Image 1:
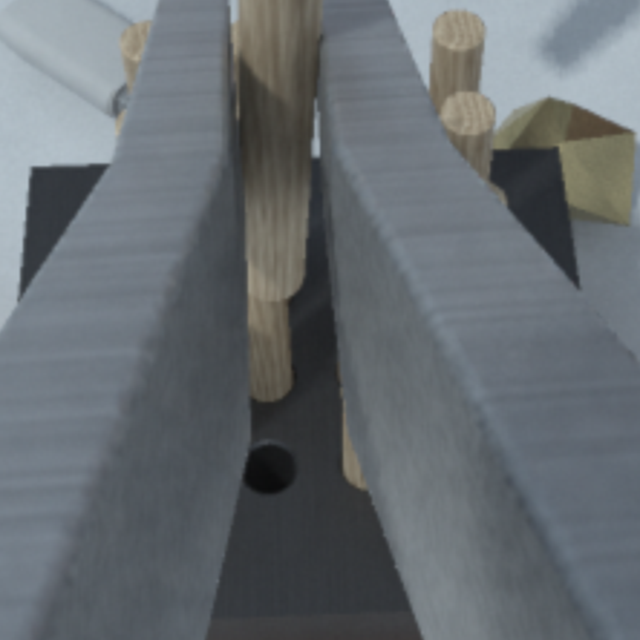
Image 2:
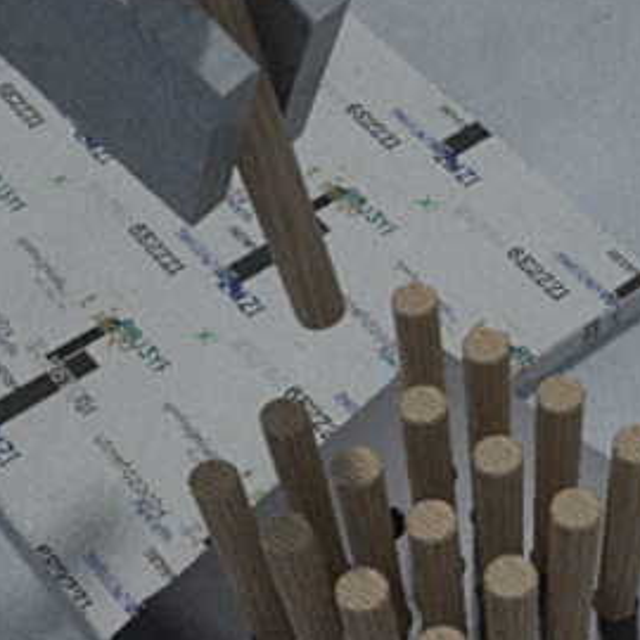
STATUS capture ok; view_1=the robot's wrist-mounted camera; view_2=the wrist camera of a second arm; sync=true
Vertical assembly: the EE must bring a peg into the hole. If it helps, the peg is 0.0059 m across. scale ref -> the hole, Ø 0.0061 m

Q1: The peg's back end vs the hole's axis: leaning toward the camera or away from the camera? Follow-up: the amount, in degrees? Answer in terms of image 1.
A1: Toward, 6°
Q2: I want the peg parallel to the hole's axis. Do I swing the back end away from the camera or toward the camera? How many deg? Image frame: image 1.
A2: Away, 6°
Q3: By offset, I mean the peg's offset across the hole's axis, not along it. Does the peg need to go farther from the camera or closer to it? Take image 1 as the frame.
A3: Farther from the camera, by 1 mm.
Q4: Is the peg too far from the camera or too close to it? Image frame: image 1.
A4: Too close to the camera, by 1 mm.
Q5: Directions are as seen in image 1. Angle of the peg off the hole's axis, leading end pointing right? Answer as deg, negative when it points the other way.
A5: -3
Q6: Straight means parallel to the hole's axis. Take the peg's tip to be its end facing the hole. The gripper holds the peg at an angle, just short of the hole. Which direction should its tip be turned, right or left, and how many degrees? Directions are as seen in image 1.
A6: Right, 3 degrees
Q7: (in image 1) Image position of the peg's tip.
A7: (271, 273)
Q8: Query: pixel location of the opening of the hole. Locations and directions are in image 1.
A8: (268, 467)
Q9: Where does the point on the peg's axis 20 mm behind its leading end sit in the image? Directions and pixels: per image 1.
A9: (275, 171)
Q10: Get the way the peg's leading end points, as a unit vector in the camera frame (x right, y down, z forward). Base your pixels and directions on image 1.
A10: [-0.04, 0.52, 0.85]
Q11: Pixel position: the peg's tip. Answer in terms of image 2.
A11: (321, 313)
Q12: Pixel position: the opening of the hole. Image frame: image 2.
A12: (383, 524)
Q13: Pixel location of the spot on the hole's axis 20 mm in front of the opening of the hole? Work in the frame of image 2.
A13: (367, 441)
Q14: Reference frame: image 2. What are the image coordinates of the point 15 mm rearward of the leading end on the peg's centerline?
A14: (282, 205)
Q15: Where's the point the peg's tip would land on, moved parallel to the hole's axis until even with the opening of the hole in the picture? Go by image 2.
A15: (369, 531)
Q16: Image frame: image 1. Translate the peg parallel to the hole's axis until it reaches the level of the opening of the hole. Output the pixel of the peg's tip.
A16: (288, 473)
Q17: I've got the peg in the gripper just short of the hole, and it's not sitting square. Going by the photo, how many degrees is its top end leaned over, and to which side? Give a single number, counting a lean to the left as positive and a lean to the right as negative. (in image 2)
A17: 6°
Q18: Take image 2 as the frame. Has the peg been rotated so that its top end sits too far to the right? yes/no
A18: no
